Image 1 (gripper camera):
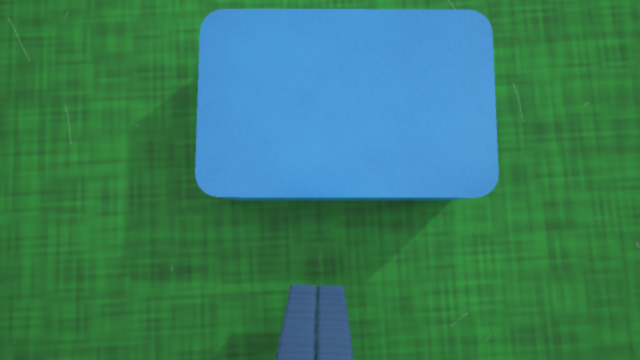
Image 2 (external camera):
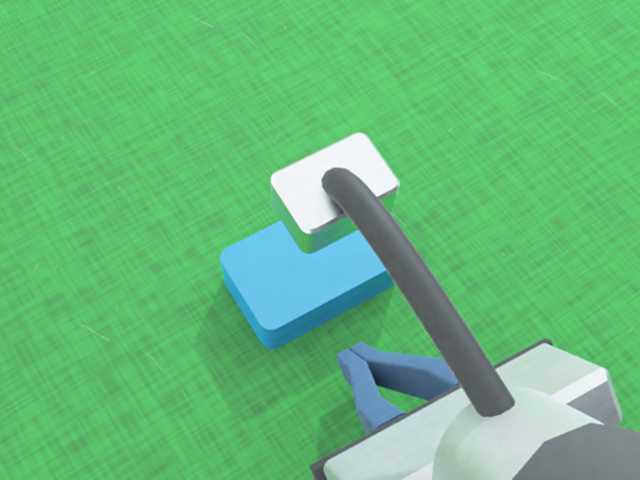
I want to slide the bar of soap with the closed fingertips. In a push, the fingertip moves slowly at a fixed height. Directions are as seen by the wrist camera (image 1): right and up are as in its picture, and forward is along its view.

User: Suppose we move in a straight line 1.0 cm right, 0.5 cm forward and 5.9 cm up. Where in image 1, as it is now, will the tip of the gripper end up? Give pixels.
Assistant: (346, 115)

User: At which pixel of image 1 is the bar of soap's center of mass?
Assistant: (343, 113)

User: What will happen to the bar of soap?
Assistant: It slides along with almost no turn.

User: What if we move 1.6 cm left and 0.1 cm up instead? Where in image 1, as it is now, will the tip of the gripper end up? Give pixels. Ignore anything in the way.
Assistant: (265, 297)

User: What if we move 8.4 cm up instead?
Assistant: (316, 33)

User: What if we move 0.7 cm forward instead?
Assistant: (316, 294)
